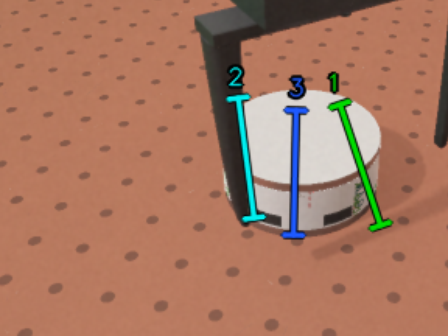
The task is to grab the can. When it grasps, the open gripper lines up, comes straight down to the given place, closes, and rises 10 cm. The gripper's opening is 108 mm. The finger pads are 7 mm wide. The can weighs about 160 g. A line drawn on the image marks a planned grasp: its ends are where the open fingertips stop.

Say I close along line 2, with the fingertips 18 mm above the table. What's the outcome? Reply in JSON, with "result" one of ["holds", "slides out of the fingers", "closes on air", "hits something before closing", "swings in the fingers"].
{"result": "slides out of the fingers"}
